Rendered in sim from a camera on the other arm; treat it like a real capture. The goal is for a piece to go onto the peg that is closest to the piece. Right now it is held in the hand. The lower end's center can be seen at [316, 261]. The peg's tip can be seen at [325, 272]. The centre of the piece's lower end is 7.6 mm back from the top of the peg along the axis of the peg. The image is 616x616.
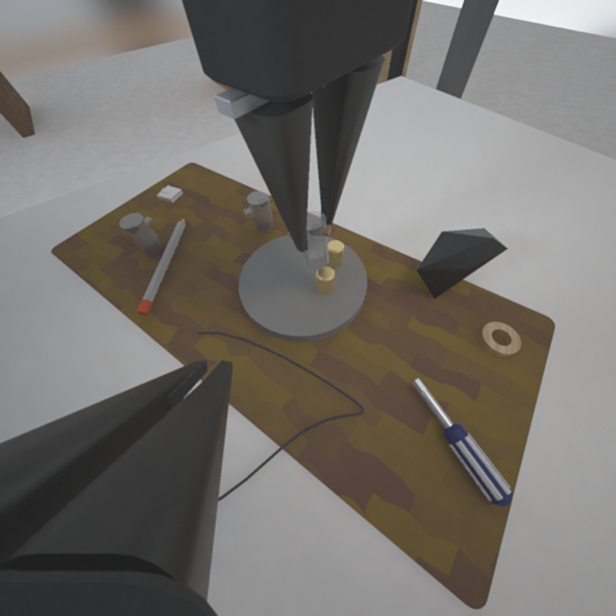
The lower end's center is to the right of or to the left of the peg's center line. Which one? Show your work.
Lower end at [316, 261], peg at [325, 272]
Gap along the axis ≈ 7.6 mm
Pushed straight on, it lands at [316, 267]
Its miss has a component of 8.8 px to the left
Scale that way ≈ 1.08 px/mm
Offset = 8.8 / 1.08 = 8.1 mm
So: left

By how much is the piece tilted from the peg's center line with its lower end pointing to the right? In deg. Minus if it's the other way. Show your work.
Lower end at [316, 261]
30 mm back along its center line: [312, 234]
If it were straight, that would be at [316, 236]
The difference has a component of 4.1 px to the left
At about 1.23 px/mm, that's 4.1 / 1.23 = 3.3 mm
Its tail end leans asin(3.3 / 30) = 6° that way, so its lower end points to the right
So: 6

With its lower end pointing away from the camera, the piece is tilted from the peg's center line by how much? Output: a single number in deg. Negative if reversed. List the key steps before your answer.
If it were straight, the piece would be seen about 41° from end-on
It's seen about 48° from end-on
Its tail end leans 48 - 41 = 7° further from the camera, so its lower end points nearer to the camera
So: -7

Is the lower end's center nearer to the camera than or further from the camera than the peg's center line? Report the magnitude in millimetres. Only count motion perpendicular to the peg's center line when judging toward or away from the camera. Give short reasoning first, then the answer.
Lower end at [316, 261], peg at [325, 272]
Gap along the axis ≈ 7.6 mm
Pushed straight on, it lands at [316, 267]
Its miss has a component of 5.2 px further from the camera
Scale that way ≈ 0.84 px/mm
Offset = 5.2 / 0.84 = 6.2 mm
So: further, 6.2 mm
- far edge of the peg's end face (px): [325, 266]
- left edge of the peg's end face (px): [318, 272]
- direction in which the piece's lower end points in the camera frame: [0.15, 0.60, 0.78]
